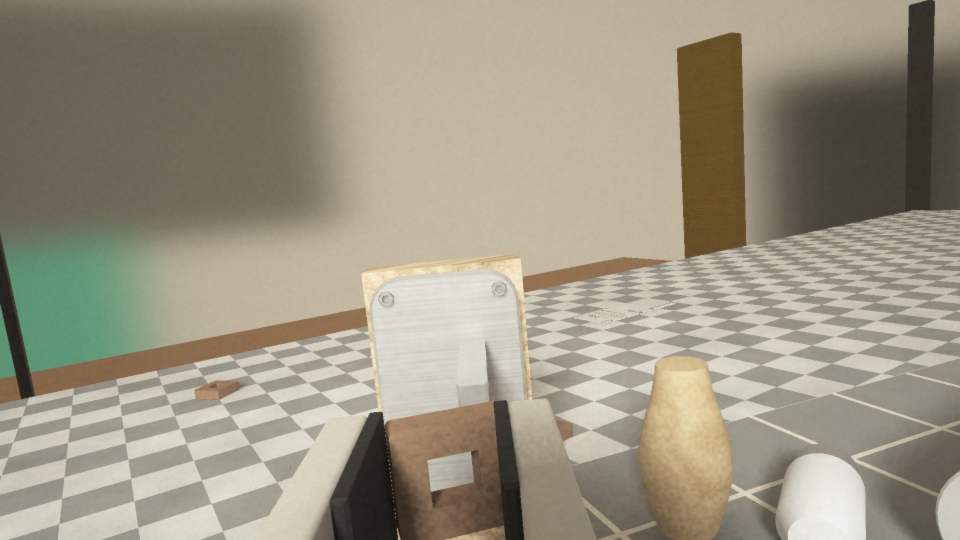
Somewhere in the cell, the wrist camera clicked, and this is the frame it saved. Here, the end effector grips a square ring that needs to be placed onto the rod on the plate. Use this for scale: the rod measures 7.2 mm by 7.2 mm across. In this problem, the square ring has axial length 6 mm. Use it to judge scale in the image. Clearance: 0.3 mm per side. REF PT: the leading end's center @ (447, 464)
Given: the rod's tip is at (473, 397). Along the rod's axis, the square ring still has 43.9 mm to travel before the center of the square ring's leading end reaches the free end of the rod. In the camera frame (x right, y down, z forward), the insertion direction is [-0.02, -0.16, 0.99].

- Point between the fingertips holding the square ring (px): (445, 475)
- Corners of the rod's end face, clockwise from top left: (459, 386), (484, 384), (487, 408), (461, 410)
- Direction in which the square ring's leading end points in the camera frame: [-0.27, -0.12, 0.95]
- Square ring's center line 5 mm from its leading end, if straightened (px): (446, 479)
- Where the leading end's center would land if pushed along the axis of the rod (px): (456, 377)

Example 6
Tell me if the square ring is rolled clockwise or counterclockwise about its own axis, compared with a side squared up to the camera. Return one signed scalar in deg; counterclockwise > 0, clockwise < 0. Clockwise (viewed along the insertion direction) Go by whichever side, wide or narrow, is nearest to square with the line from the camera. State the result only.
-20

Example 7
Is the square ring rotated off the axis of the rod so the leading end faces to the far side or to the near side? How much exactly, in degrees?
Far side, 3 degrees

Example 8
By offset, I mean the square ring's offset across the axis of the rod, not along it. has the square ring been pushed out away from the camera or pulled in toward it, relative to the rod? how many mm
pulled in toward the camera, 4.7 mm

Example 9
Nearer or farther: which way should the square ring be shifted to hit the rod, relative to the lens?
Farther

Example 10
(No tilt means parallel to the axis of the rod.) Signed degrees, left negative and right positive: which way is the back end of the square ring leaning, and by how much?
+15°

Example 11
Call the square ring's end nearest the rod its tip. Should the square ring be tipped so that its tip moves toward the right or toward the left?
Its tip should move toward the right.
